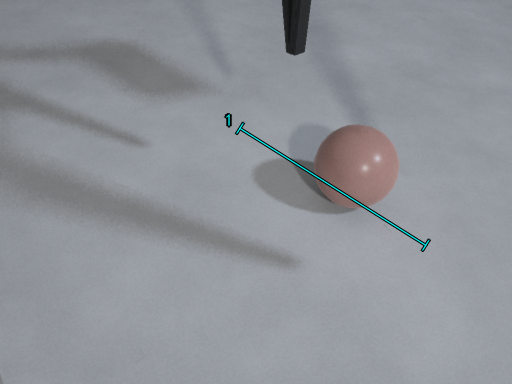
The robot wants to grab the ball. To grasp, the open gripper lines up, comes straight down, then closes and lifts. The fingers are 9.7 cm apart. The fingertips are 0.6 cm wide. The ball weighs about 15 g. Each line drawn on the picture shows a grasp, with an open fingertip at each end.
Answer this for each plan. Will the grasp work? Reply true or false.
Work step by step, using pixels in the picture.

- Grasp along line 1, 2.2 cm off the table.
Open fingertips: (239, 128) and (425, 245)
Way in: clear.
Between the pads: nothing. They close 0.2 cm to the side of it.
Answer: false
